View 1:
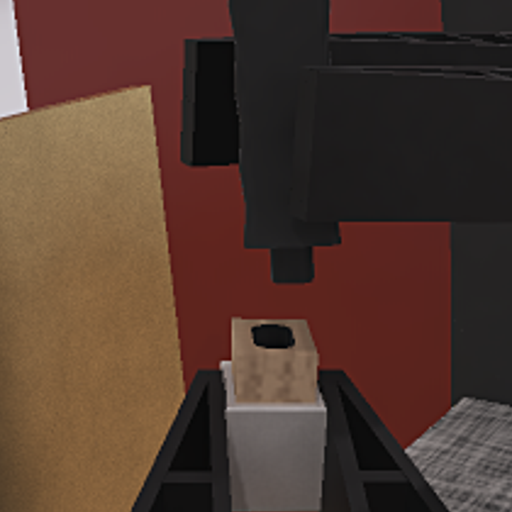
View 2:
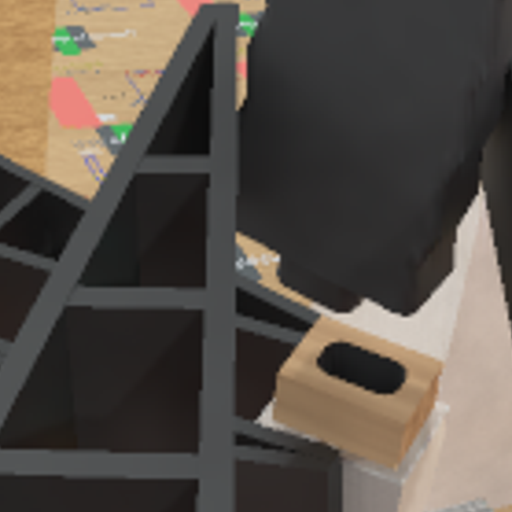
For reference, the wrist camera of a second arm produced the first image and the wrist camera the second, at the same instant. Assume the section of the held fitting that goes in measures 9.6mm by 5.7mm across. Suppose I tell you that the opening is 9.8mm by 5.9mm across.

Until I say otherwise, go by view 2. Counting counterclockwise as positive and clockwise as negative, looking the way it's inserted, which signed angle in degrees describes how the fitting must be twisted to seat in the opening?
4°
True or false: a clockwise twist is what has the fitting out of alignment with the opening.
True
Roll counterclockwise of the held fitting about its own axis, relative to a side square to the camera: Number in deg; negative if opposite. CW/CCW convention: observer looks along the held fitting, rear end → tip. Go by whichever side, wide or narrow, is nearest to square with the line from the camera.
-20
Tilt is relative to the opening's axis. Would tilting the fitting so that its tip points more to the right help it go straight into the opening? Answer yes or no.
yes
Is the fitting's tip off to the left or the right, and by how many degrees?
The left, 6°
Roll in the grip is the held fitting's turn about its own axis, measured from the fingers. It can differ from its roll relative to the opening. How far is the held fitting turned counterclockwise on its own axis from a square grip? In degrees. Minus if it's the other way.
-31
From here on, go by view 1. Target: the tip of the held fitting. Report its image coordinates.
x=292, y=276
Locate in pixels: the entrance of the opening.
x=273, y=336
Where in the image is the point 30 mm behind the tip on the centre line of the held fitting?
x=280, y=52
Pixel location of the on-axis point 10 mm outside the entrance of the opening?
x=275, y=269
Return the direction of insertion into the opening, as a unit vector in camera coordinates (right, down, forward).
[0.00, 0.91, 0.41]
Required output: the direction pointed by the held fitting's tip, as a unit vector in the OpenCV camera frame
[0.07, 0.94, 0.33]
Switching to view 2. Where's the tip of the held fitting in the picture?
x=320, y=286
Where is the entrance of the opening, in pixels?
x=362, y=367
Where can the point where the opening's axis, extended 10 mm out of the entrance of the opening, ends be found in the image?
x=373, y=298
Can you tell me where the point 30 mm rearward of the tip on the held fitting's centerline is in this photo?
x=386, y=40
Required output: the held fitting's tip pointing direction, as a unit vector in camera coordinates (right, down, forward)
[-0.17, 0.85, 0.50]
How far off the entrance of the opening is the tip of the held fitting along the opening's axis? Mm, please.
10.5 mm
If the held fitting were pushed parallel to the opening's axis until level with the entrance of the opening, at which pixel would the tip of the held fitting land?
x=310, y=359
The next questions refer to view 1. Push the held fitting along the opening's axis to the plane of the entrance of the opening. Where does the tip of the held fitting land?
x=289, y=349
